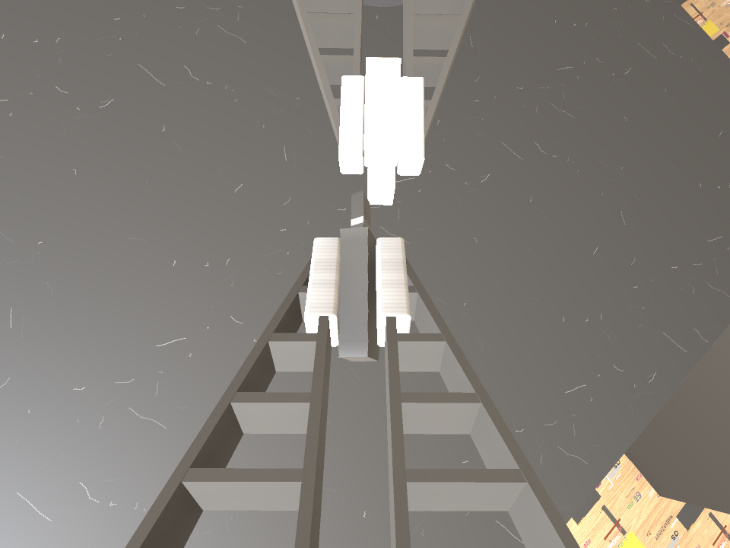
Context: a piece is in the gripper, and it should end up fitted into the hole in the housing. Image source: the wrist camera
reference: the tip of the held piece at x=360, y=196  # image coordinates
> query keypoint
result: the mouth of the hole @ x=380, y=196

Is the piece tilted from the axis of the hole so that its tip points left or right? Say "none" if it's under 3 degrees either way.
none
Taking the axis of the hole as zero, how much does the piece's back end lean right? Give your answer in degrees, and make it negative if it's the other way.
1
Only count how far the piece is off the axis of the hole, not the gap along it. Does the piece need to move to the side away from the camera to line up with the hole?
Yes
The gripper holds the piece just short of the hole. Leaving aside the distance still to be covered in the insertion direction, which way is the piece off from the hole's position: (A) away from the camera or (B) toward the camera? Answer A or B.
B
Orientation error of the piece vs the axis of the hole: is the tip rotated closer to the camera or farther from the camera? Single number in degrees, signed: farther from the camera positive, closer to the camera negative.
3
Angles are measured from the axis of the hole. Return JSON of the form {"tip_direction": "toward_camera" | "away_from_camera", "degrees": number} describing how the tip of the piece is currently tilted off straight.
{"tip_direction": "away_from_camera", "degrees": 3}
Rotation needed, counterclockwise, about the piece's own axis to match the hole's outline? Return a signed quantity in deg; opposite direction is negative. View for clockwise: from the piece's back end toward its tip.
-12
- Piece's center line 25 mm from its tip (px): x=360, y=271
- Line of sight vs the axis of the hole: 68 degrees
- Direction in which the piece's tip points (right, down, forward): [0.00, -0.96, 0.26]
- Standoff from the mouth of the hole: 4 mm
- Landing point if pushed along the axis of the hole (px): x=360, y=185
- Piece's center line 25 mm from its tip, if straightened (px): x=358, y=272
